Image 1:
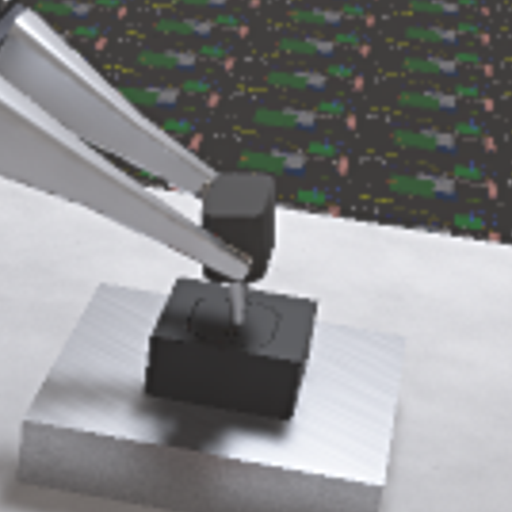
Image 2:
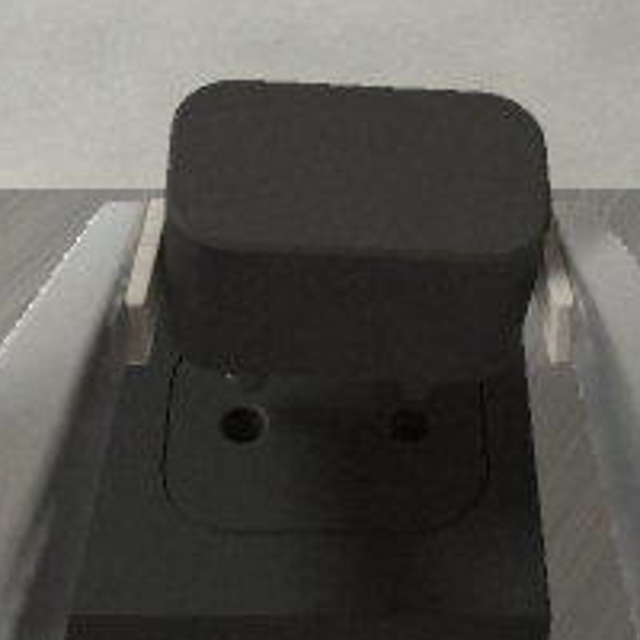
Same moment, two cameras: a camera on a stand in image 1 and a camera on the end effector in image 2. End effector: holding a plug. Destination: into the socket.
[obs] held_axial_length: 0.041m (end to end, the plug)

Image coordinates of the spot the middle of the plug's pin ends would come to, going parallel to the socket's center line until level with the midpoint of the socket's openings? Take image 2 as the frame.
(331,409)

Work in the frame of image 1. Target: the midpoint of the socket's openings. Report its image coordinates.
(233,321)

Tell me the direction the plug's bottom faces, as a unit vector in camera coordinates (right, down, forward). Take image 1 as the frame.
[0.03, 0.85, 0.53]

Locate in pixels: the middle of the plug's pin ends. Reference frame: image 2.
(331,382)

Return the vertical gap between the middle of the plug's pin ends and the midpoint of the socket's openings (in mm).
4.9

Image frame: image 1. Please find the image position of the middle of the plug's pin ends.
(240,309)

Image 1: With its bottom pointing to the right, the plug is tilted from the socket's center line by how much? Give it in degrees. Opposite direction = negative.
9

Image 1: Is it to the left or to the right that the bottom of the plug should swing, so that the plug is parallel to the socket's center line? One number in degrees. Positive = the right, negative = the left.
-9

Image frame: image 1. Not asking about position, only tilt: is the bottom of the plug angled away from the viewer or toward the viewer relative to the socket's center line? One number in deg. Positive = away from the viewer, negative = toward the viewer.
3

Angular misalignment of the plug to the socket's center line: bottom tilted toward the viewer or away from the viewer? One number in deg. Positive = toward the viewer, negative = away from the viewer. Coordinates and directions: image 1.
-3

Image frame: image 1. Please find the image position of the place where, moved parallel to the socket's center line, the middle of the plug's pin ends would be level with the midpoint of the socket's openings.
(239,322)

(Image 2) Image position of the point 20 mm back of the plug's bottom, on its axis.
(344,285)

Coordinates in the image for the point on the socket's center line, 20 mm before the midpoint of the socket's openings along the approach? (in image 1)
(241,266)

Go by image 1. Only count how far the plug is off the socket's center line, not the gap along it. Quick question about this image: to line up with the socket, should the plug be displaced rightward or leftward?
It should be displaced leftward.

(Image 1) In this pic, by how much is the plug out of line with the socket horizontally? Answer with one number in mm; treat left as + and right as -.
-1.8 mm

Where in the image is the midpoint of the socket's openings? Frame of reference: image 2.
(325,423)

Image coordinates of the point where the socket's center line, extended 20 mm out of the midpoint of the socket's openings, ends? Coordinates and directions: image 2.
(324,307)

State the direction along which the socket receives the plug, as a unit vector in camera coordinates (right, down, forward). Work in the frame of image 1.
[-0.12, 0.87, 0.49]

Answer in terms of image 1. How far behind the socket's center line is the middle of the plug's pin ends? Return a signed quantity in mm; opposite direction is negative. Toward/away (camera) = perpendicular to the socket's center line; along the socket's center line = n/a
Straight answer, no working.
-0.9

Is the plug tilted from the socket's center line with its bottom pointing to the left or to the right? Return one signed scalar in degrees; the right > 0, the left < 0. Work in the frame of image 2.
-4

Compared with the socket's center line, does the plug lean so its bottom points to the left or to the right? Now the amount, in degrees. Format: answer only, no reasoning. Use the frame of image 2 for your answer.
4° left
